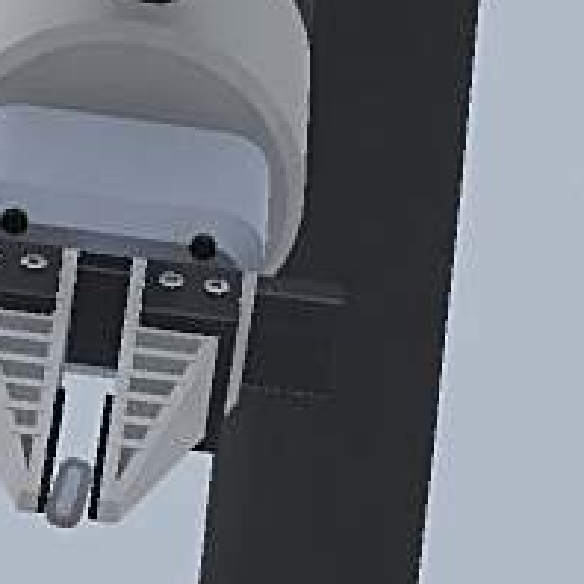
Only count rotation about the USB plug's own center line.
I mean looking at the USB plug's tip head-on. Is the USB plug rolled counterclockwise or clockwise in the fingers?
Clockwise
